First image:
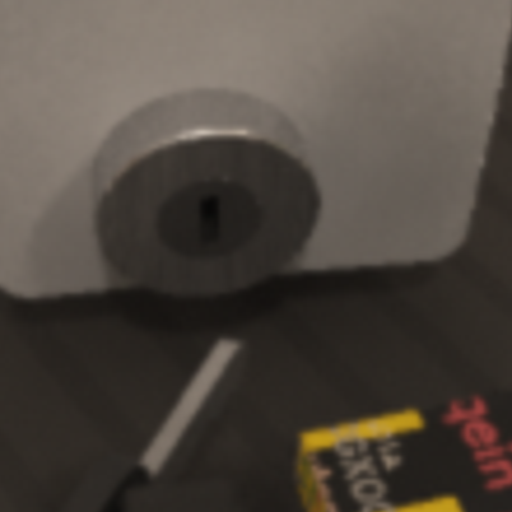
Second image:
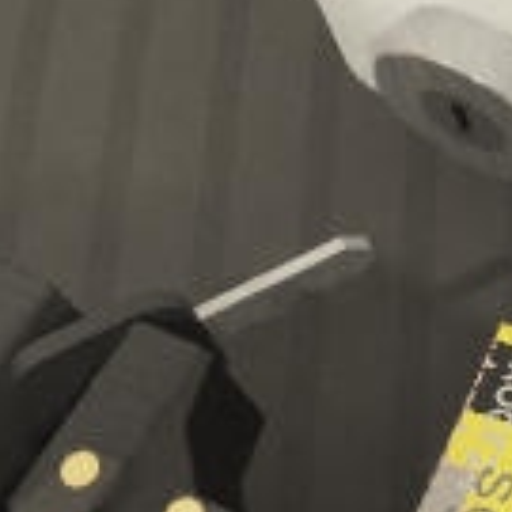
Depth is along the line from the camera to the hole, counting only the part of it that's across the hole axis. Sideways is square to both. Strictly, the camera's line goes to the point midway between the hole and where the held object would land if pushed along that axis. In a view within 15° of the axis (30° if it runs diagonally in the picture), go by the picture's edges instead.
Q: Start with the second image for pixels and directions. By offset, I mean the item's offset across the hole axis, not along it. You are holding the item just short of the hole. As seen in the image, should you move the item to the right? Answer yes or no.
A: Yes

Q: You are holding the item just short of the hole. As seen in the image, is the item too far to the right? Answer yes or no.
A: No

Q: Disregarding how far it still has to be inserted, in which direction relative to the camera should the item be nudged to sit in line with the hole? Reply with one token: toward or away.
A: away

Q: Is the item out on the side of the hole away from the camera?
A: No

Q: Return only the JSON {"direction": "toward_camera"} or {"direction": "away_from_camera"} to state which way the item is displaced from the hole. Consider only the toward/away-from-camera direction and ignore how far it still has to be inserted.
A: {"direction": "toward_camera"}

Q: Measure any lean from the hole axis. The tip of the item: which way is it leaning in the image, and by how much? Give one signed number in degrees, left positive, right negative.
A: -30°

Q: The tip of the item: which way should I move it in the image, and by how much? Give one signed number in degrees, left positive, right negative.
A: 30°

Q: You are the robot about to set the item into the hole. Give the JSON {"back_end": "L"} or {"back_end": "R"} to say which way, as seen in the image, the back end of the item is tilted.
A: {"back_end": "L"}
